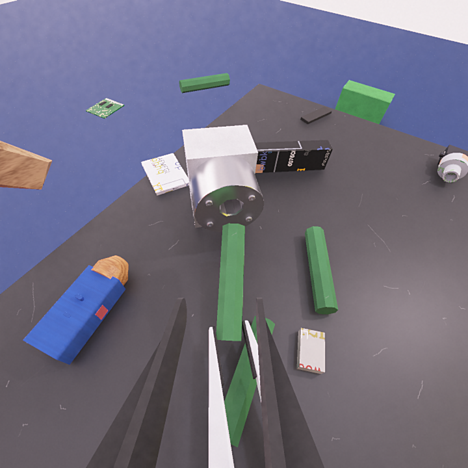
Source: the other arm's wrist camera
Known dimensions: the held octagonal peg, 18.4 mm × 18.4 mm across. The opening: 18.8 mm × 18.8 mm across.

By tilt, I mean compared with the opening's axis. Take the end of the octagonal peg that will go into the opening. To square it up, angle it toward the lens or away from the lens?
Away from the lens
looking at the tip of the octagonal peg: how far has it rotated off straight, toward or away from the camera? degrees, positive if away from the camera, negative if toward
-14°
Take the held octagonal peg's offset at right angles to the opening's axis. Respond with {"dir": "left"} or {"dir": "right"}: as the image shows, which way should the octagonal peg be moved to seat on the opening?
{"dir": "right"}
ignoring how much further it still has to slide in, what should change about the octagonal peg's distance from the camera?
make it closer
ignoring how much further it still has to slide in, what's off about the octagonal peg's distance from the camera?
it's too far
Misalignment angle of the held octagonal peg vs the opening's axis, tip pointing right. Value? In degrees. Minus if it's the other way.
+16
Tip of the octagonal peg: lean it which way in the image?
Left
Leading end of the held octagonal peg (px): (234, 227)
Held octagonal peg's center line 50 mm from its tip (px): (231, 287)
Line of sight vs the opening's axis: 50°
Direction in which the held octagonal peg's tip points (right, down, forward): [0.04, -0.94, 0.33]
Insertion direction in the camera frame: [-0.20, -0.80, 0.56]
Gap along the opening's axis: 16 mm
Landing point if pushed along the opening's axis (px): (230, 213)
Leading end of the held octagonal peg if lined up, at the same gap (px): (235, 222)
